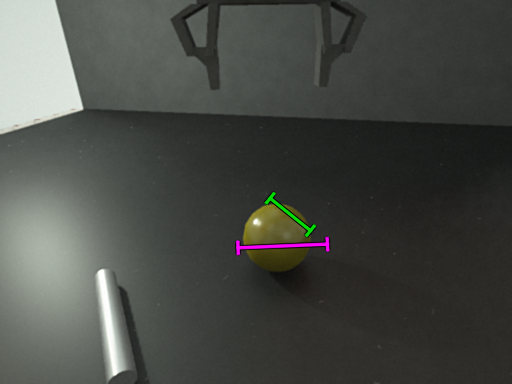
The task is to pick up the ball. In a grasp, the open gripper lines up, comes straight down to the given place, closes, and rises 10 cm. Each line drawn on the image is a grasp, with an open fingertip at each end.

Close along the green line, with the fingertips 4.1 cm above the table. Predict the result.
A finger hits the ball on the way in.
